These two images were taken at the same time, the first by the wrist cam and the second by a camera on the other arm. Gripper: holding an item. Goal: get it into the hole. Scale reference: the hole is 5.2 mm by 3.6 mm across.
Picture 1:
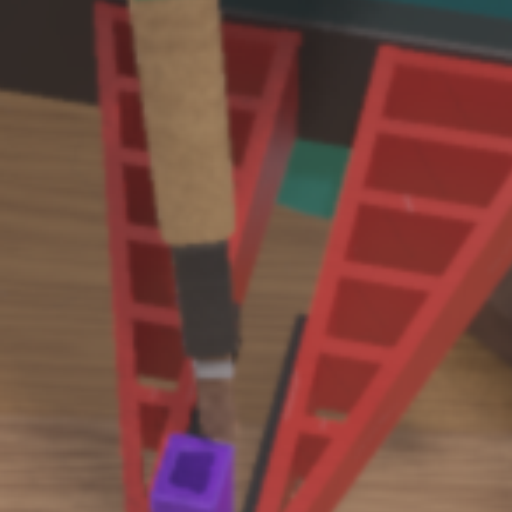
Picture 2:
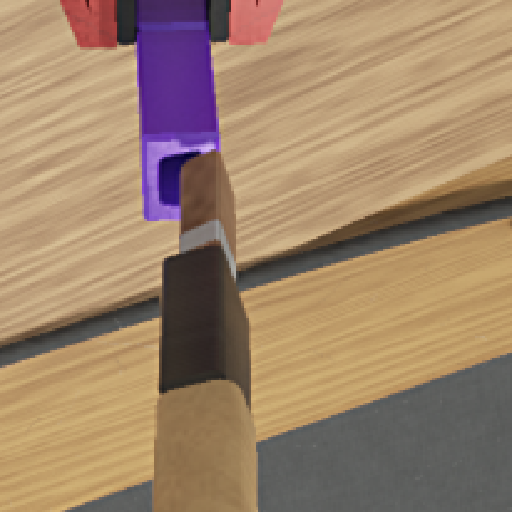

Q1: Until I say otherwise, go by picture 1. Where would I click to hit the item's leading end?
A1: [219, 423]

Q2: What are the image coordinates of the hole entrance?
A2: [192, 468]

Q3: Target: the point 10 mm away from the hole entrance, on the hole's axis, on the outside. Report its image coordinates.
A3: [189, 397]

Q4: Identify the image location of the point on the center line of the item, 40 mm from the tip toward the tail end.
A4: [180, 61]

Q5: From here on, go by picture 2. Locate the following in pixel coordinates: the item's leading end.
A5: [207, 174]

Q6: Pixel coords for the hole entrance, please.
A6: [180, 181]

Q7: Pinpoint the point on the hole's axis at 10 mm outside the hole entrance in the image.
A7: [186, 261]

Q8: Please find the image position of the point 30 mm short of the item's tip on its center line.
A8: [206, 466]

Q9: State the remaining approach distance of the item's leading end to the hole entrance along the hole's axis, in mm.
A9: 3.5 mm

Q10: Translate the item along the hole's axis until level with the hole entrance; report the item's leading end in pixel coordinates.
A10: [205, 146]

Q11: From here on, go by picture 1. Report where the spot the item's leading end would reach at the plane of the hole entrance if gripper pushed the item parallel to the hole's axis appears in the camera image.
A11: [219, 447]

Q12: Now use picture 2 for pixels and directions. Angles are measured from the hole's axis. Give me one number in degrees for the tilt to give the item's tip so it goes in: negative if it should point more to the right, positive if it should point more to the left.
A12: +3°

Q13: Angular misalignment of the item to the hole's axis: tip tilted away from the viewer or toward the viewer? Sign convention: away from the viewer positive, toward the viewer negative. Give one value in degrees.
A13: -1

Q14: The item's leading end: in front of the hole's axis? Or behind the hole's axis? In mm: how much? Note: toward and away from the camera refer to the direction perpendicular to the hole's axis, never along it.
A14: in front, 2.8 mm

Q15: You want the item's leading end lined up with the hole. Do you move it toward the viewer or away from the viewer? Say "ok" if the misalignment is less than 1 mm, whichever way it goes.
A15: away

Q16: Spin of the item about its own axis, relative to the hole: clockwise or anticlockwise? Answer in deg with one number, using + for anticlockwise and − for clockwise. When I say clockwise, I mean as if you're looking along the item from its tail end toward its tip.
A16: 18
